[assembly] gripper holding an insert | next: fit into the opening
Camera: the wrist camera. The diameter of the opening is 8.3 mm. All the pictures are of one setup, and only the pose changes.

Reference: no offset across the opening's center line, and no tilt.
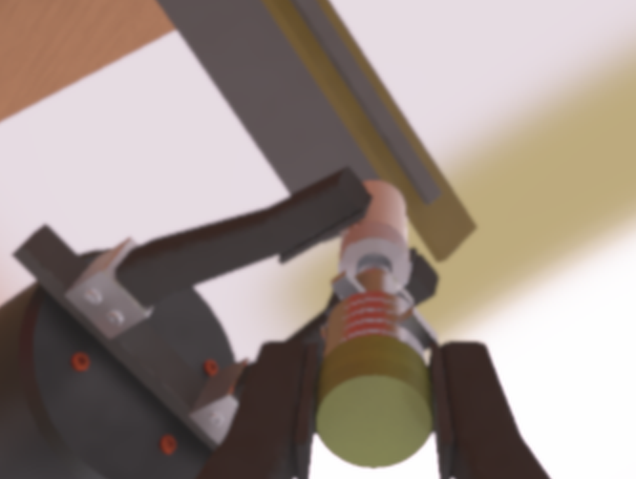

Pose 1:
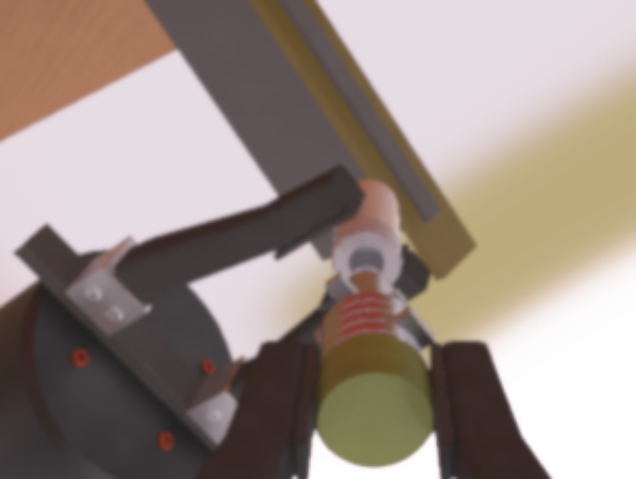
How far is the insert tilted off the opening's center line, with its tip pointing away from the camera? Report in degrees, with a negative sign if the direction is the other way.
0
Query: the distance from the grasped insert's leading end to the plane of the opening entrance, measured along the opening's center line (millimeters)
9.0

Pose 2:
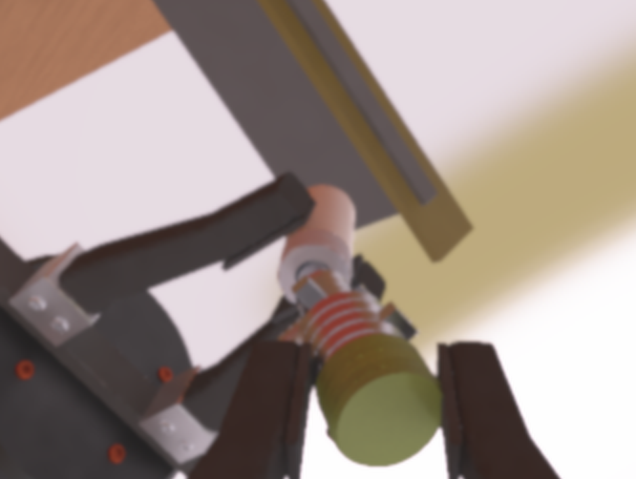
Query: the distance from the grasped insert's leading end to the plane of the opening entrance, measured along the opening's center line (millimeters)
1.2

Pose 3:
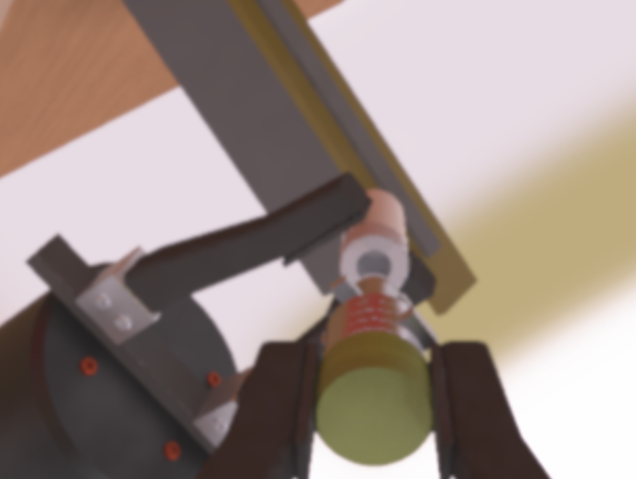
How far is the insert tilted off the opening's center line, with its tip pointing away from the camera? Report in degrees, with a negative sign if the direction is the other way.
0
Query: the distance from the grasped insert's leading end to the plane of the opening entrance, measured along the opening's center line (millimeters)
11.7

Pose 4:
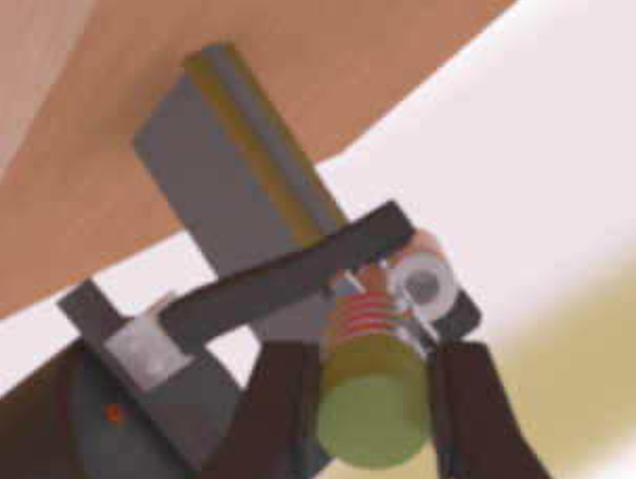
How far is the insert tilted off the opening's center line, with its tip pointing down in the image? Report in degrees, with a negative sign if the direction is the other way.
-14
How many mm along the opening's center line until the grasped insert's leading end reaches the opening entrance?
Unclear when looking along the axis: about 0 to 15 mm. A side view would settle it.

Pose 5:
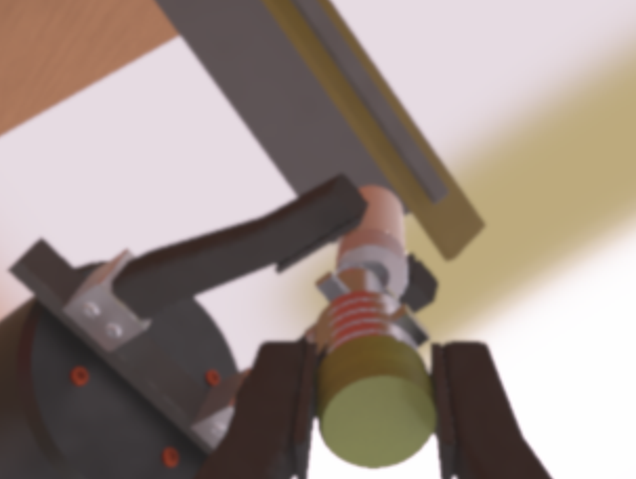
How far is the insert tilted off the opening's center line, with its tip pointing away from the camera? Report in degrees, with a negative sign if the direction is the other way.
0
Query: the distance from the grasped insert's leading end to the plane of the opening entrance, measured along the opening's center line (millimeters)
1.1

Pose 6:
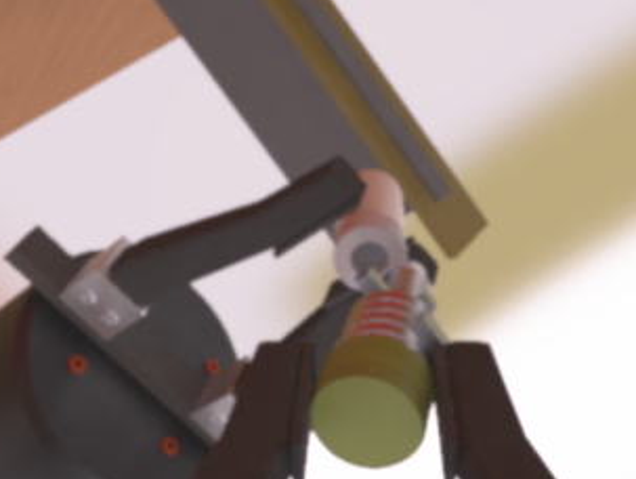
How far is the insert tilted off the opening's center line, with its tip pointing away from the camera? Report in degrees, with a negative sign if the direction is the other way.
-1
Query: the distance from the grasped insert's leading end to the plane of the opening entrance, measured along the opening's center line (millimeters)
0.8

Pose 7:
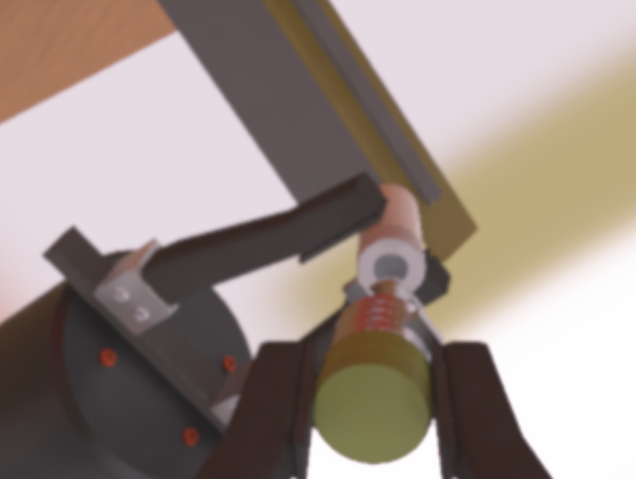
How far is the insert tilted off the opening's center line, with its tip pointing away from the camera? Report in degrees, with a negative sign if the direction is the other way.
6
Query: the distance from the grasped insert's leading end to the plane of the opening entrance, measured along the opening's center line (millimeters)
13.4
